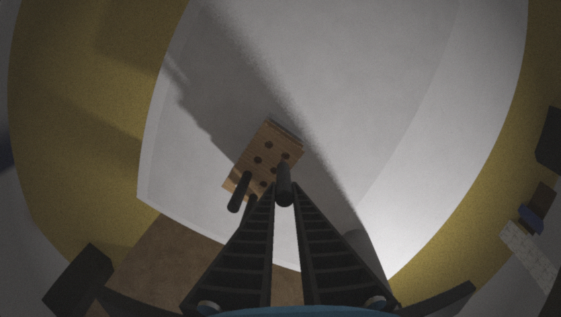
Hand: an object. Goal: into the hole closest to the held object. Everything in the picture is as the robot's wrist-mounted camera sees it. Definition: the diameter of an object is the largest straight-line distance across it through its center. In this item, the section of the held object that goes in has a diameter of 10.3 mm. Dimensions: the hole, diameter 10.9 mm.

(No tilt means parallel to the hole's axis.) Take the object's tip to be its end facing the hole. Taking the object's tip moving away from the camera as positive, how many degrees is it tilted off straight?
8°
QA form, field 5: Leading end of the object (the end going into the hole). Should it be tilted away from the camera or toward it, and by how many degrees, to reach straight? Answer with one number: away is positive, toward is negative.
-8°
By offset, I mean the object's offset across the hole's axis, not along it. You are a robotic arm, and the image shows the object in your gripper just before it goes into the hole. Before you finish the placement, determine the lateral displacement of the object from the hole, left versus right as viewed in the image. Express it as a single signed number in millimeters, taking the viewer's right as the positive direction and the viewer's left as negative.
-3.3 mm
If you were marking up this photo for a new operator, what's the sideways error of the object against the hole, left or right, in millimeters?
Left, 3.3 mm
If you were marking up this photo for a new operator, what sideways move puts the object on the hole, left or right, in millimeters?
Right, 3.3 mm
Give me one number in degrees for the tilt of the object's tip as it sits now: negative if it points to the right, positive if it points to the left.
+2°
